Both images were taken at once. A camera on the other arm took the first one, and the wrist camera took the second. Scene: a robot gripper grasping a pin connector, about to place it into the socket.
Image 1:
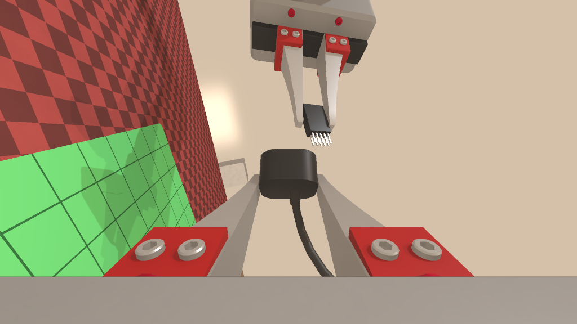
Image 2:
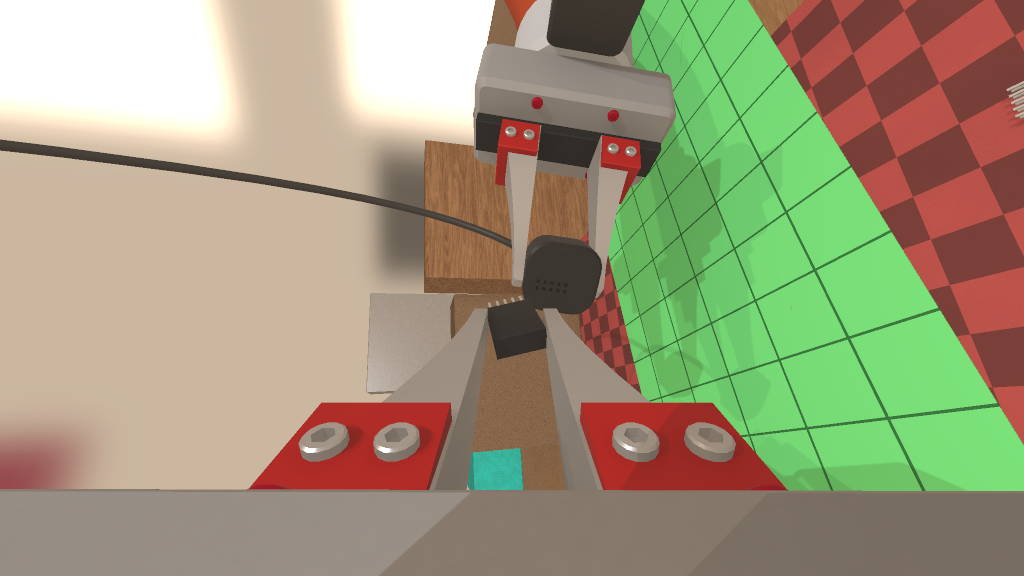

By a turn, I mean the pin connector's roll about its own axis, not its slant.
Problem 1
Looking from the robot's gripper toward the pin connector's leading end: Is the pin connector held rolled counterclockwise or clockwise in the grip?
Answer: Counterclockwise
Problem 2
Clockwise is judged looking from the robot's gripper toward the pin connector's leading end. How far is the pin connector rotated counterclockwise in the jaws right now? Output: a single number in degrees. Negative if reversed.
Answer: 10
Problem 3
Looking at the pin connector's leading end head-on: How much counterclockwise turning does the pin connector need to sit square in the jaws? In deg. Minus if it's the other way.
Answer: 10
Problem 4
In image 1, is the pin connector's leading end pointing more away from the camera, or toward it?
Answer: Toward
